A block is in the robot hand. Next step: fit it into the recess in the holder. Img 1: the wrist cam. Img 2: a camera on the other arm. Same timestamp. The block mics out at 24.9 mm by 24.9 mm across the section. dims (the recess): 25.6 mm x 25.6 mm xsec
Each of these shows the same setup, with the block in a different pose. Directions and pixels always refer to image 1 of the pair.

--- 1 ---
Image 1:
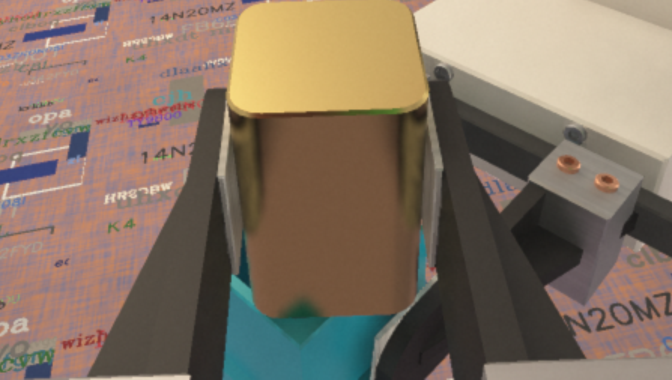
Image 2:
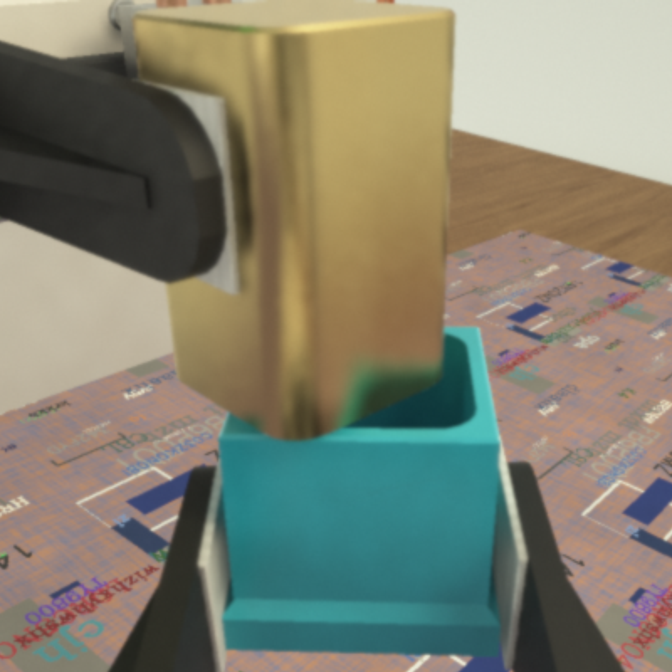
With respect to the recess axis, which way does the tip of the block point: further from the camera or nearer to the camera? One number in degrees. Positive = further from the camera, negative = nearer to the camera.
0

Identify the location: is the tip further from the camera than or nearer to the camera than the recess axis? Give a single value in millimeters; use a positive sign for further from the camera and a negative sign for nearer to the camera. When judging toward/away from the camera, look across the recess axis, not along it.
-4.1

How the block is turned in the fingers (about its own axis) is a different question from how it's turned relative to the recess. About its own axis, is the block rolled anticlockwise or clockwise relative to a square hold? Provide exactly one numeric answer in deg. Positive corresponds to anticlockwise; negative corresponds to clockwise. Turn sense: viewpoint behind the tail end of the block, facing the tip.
0

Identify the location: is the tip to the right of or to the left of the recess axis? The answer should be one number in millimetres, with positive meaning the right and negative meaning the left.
5.1

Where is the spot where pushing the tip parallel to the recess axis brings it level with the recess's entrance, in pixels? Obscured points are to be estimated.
(333, 250)

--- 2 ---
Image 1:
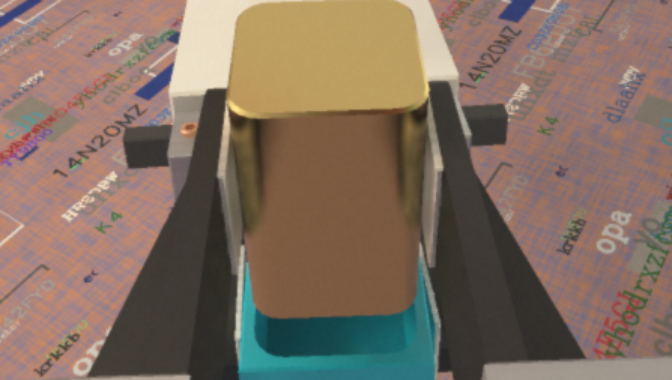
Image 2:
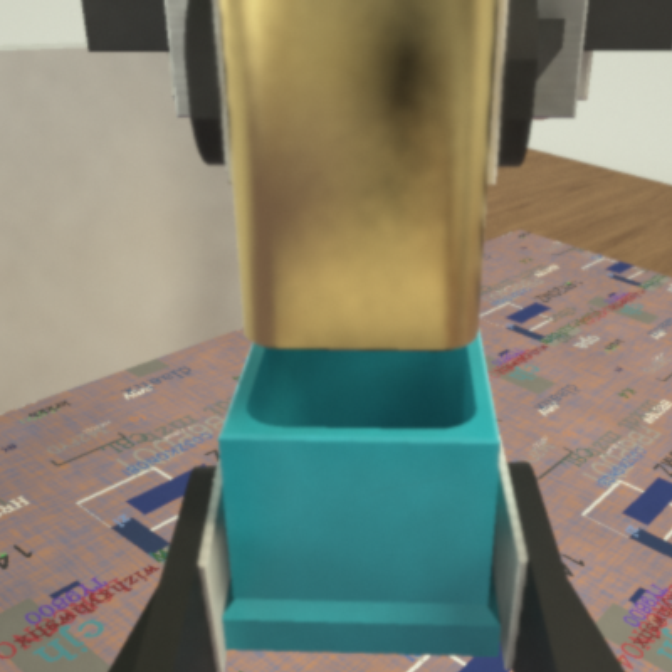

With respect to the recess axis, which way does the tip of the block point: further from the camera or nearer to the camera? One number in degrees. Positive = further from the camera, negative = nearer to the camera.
0

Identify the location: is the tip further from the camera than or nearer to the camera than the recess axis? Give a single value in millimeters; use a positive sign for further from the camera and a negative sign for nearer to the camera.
0.0

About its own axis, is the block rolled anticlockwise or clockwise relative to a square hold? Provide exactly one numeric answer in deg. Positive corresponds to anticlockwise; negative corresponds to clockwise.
0

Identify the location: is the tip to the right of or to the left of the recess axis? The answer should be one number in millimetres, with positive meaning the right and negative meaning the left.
0.0

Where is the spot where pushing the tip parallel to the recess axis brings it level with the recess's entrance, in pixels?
(334, 284)

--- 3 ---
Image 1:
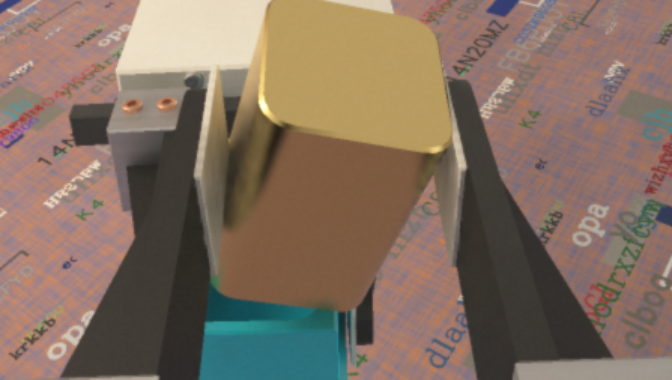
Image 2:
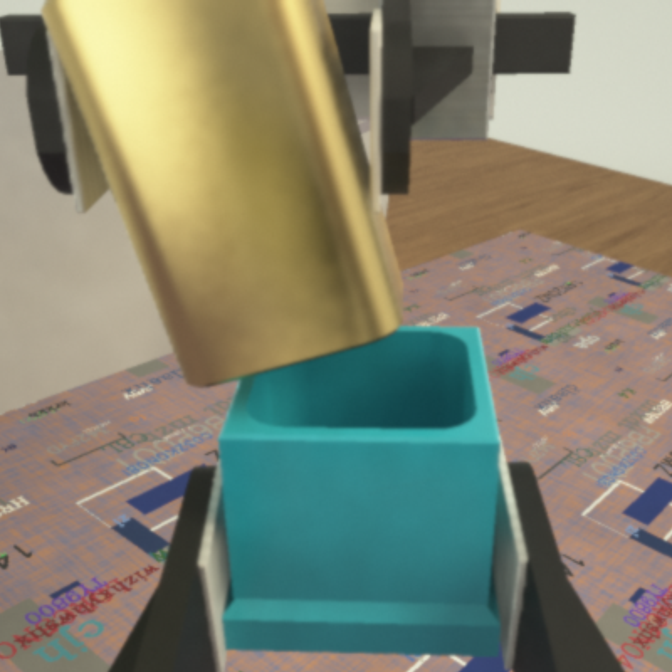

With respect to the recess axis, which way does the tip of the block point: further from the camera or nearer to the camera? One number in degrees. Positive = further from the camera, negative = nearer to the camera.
9

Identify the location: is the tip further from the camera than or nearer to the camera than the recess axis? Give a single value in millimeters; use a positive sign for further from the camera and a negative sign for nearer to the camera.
-1.7

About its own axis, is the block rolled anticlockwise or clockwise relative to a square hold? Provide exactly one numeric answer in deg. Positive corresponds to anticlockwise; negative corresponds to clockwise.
-1

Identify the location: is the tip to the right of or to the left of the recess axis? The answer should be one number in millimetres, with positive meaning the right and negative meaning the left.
7.1

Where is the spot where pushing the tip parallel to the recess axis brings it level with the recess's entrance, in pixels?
(290, 255)

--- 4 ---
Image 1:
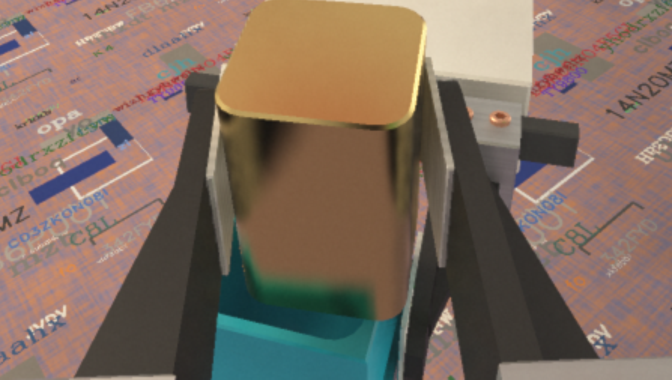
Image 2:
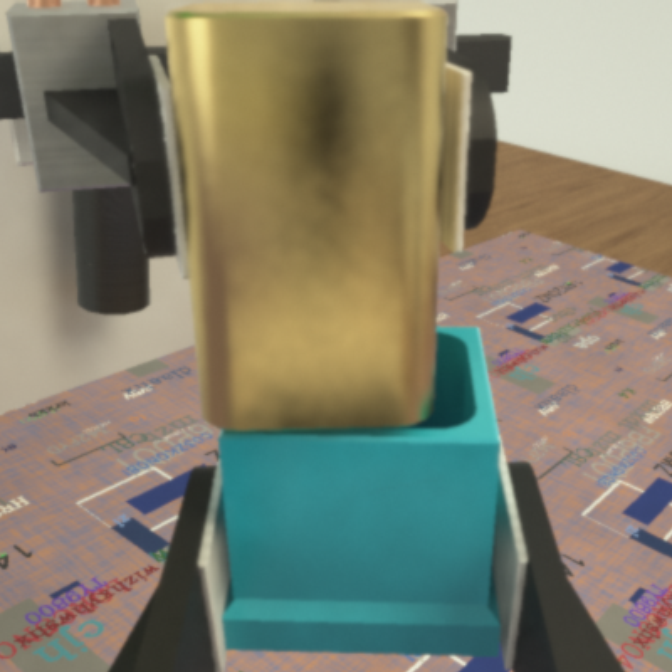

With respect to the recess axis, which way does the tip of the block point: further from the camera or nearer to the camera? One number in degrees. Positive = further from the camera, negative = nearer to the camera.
2

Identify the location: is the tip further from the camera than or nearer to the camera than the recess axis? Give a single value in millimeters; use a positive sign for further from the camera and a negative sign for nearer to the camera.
1.4

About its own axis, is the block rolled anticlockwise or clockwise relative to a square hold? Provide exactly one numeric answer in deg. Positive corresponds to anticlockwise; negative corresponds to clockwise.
-12

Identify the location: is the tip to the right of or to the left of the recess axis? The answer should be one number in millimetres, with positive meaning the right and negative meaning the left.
6.0

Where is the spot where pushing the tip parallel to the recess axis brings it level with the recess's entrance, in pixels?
(335, 248)

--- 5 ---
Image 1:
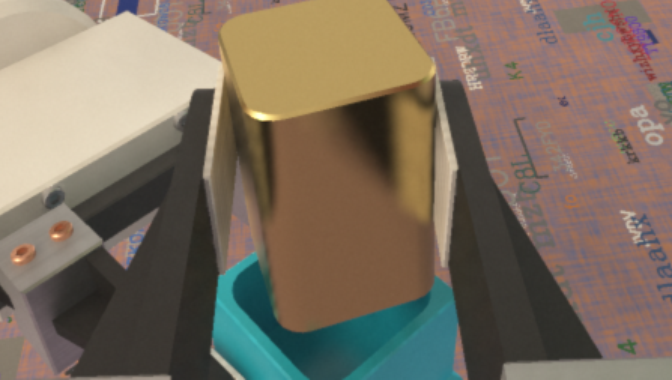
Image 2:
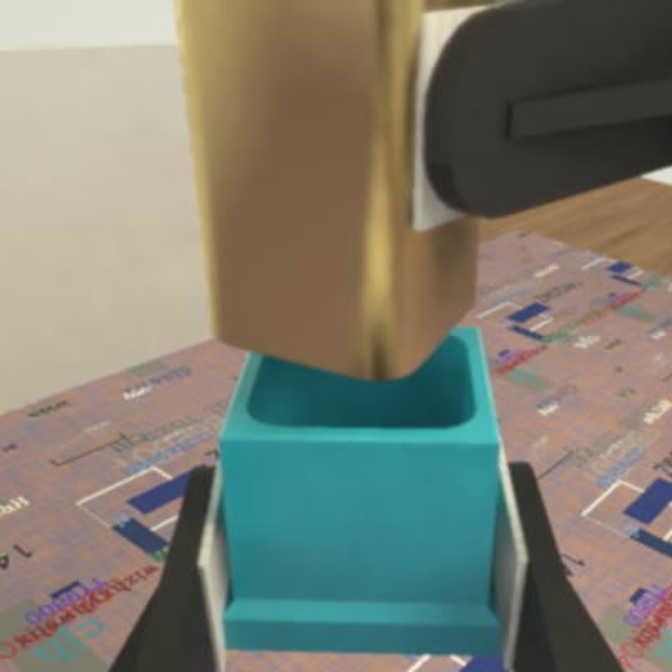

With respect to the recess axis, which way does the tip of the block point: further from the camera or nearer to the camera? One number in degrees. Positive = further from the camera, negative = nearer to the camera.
-3

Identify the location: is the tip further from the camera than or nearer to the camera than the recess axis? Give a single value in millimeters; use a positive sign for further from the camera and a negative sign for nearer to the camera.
1.2

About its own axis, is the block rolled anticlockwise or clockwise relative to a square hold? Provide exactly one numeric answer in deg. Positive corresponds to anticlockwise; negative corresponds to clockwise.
16

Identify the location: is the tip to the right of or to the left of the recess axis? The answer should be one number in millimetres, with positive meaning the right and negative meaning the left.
1.6

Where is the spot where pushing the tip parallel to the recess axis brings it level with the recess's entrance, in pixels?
(340, 283)
